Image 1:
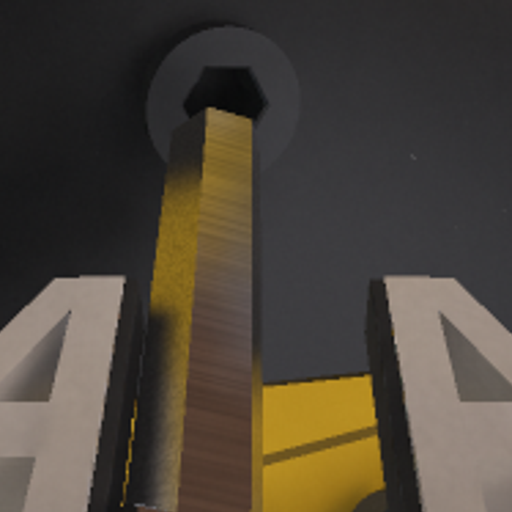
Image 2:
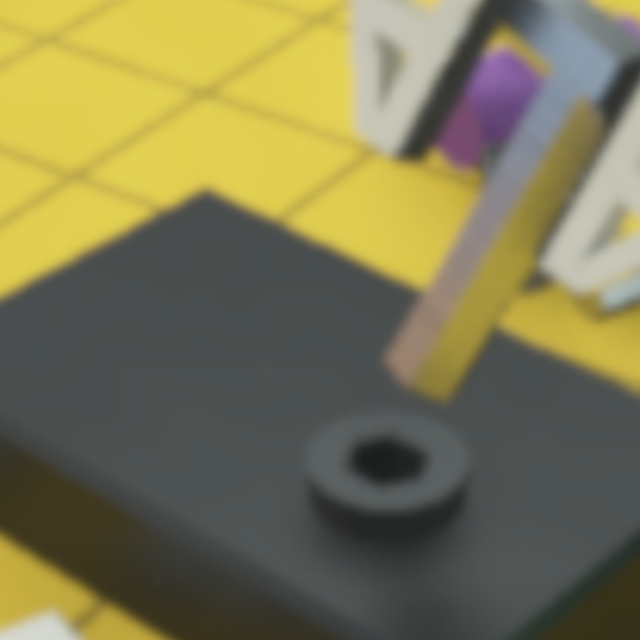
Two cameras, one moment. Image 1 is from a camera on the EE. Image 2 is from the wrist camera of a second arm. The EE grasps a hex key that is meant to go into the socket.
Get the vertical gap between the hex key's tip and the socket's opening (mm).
10.7 mm
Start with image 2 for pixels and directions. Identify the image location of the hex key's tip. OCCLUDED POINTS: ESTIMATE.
[419, 382]
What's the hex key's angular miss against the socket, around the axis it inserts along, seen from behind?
13.2 degrees clockwise
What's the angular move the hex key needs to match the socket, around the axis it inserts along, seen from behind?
13.2 degrees counterclockwise
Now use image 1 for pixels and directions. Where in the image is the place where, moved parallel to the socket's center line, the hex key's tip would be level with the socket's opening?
[190, 109]
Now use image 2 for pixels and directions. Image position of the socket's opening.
[387, 459]
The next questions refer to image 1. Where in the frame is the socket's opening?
[225, 106]
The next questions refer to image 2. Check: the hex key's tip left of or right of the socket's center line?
right
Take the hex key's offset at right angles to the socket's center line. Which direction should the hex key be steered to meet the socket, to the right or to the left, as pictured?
It should be steered to the left.
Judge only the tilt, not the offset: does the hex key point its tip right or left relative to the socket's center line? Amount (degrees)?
left, 27.3 degrees
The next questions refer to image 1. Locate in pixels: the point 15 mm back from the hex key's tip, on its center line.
[208, 286]
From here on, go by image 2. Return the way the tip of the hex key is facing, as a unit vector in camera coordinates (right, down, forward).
[-0.49, 0.78, 0.39]
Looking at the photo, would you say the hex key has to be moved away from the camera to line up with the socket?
Yes
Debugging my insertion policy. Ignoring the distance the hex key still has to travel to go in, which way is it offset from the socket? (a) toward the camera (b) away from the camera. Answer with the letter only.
a
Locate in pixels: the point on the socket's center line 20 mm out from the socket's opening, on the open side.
[390, 285]
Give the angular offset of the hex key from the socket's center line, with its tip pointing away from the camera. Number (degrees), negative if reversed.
-12.9
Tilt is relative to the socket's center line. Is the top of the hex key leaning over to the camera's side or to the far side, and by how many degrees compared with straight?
To the far side, 12.9 degrees.
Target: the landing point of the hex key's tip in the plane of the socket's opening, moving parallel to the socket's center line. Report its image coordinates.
[416, 472]
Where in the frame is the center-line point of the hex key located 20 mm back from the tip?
[524, 201]
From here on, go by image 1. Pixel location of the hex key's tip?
[216, 139]
